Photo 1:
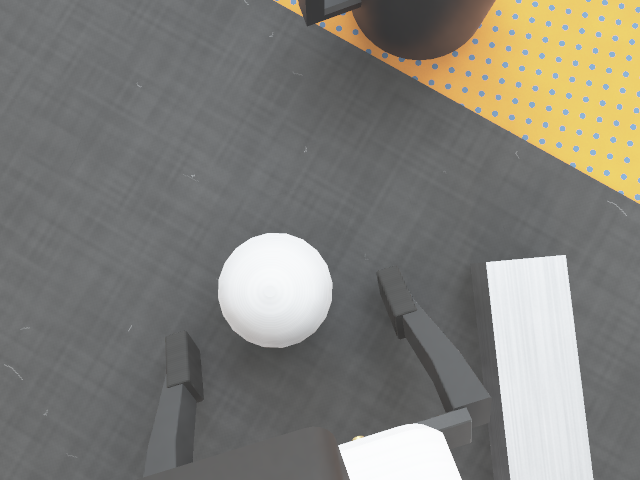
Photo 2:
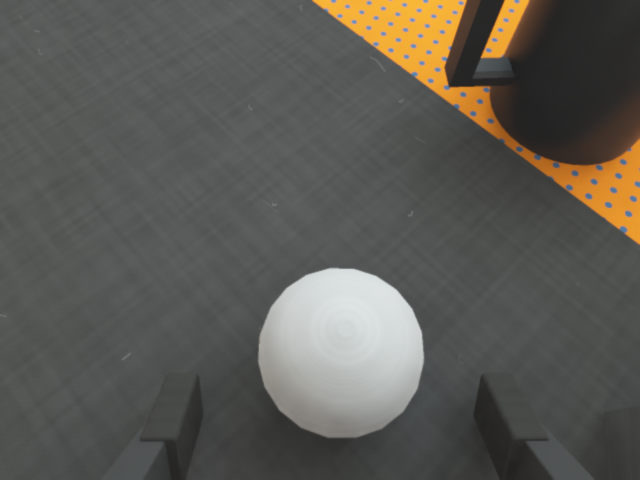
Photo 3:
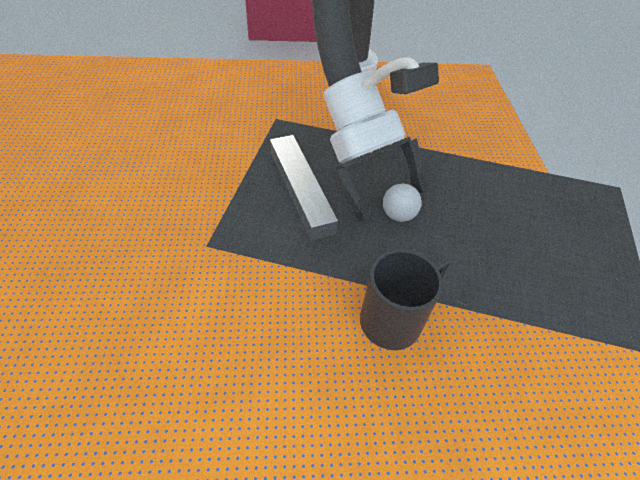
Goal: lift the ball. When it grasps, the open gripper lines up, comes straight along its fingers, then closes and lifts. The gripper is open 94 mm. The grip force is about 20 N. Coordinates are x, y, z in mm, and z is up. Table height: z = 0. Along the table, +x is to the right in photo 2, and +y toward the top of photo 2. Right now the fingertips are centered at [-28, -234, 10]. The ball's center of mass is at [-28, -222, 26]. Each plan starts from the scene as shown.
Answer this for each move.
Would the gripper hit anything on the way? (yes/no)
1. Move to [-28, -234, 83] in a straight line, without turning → no
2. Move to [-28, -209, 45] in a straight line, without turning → no
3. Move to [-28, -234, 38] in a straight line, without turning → no
